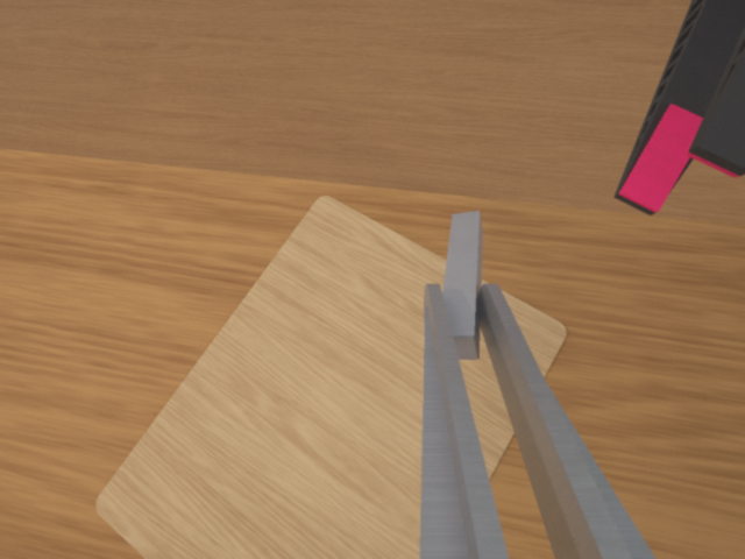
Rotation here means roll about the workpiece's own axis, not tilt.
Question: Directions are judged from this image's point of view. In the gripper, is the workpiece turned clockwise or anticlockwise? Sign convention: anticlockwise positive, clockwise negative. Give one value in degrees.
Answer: +17
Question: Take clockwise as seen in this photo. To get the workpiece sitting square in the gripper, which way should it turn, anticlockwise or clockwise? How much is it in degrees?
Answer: Clockwise, 17°
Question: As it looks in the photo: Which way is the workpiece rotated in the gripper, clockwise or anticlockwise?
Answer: Anticlockwise
